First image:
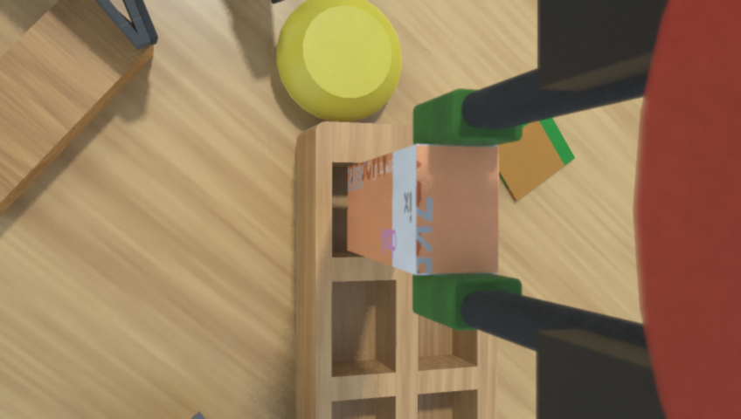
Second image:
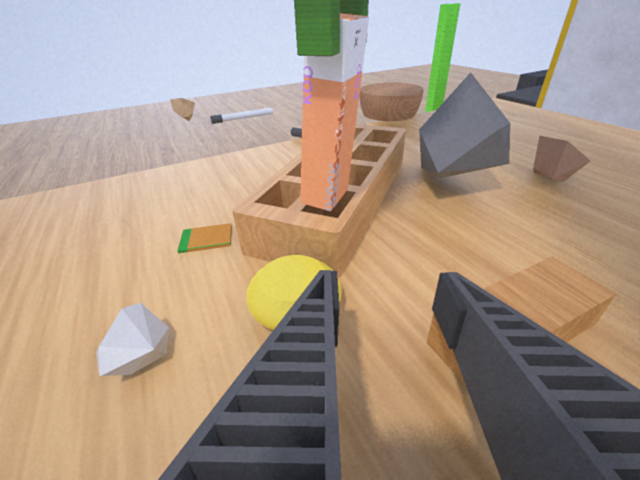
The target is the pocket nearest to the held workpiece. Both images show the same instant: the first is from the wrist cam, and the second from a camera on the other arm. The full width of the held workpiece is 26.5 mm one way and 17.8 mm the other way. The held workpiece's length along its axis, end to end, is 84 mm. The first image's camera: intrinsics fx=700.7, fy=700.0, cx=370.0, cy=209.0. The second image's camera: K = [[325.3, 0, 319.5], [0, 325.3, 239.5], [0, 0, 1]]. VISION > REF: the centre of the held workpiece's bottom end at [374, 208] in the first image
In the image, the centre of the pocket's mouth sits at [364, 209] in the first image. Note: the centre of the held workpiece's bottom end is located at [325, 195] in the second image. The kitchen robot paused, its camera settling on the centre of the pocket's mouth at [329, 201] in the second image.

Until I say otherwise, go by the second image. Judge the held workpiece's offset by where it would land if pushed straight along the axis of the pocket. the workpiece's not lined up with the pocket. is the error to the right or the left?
to the left
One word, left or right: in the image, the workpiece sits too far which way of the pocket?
left
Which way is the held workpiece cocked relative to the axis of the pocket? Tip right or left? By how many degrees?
left, 6 degrees
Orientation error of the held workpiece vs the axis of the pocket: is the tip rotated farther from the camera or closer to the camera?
farther
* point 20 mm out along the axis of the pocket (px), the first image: [384, 210]
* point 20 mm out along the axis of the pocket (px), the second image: [328, 168]
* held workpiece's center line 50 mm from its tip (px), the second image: [332, 103]
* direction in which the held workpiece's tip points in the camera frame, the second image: [-0.06, 0.78, 0.62]
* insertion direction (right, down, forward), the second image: [0.04, 0.81, 0.59]
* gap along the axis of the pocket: 3.1 mm
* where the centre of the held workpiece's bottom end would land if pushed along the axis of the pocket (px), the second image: [325, 200]
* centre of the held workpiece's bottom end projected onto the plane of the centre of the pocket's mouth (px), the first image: [371, 208]
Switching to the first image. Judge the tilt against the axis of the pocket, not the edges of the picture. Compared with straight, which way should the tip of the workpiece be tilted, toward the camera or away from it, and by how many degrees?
Toward the camera, 6°
